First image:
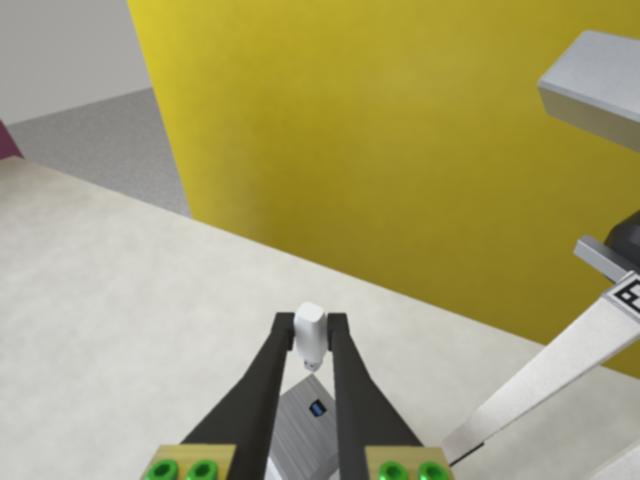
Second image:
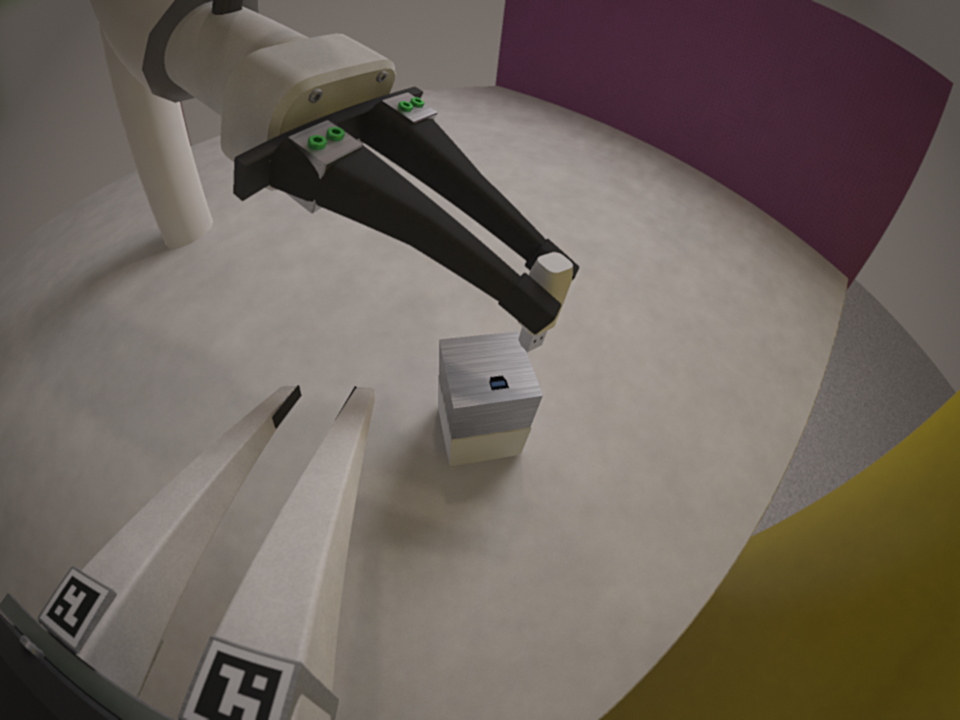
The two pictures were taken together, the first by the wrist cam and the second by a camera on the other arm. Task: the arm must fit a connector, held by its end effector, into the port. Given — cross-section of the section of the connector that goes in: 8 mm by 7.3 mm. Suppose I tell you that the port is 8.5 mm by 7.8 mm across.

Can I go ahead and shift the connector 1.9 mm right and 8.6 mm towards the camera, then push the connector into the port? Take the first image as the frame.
Not yet. Tilt the connector's back end 2° towards the camera, pivoting on its lower end. Twist it 23° clockwise, as seen from its back end. Then make that move, and slide it straight in.
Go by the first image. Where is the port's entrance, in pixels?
(317, 408)
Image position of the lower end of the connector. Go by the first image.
(312, 365)
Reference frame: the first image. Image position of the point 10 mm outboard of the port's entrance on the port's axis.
(317, 400)
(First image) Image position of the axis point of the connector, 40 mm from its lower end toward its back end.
(310, 312)
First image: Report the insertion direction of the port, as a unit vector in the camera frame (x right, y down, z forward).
[0.00, 0.79, 0.62]
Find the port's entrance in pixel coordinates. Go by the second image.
(498, 382)
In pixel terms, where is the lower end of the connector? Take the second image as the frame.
(528, 343)
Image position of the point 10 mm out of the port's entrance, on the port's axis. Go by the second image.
(501, 369)
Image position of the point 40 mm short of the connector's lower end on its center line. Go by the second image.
(555, 263)
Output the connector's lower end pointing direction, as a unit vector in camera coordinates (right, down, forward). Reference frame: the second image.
[-0.13, 0.63, 0.77]
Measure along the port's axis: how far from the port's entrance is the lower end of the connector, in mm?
29.7 mm
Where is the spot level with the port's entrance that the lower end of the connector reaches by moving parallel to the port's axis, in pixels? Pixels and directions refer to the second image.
(517, 386)
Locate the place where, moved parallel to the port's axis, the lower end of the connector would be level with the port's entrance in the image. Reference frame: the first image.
(313, 393)
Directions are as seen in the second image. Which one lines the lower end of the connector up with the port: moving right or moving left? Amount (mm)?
Left, 8.7 mm
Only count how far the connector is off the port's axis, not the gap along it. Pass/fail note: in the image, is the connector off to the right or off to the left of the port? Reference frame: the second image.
Off to the right
